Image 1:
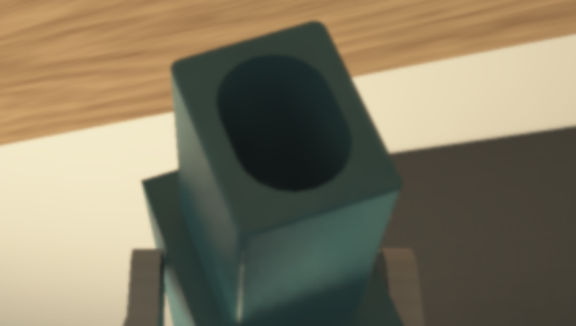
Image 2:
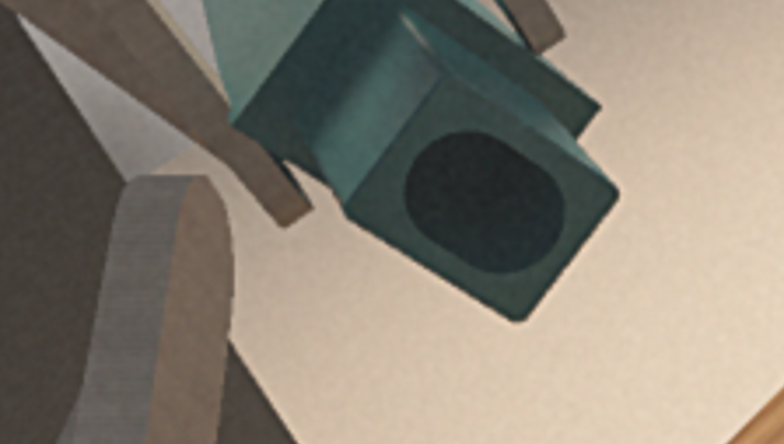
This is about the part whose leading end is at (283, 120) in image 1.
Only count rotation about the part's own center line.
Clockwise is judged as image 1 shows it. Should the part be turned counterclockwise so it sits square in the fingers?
no
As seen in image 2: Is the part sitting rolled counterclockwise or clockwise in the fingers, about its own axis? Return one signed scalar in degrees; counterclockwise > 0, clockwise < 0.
20
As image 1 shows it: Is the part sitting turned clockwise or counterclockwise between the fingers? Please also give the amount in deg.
counterclockwise, 20 degrees
